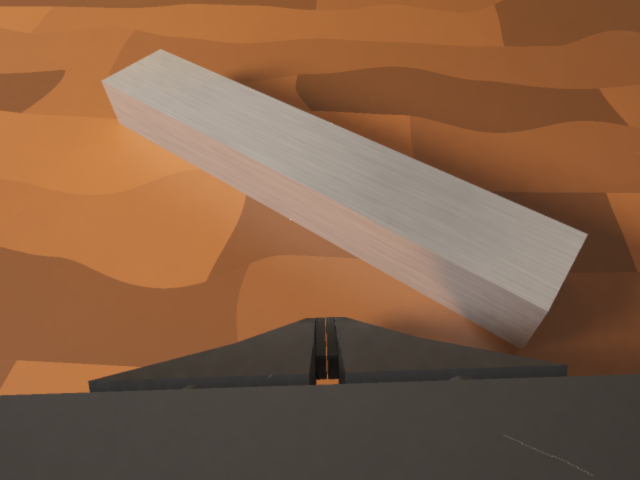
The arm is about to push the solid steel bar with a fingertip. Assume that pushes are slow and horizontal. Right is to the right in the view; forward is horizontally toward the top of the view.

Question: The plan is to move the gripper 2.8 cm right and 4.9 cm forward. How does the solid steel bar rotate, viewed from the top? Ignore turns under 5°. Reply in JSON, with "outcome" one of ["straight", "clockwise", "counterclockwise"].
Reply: {"outcome": "counterclockwise"}
